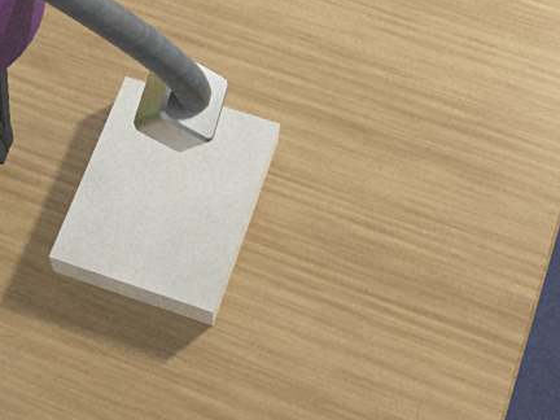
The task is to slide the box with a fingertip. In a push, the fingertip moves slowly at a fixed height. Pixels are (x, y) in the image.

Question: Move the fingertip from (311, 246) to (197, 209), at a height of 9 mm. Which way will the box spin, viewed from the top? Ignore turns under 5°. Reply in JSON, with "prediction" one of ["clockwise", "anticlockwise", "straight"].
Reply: {"prediction": "straight"}
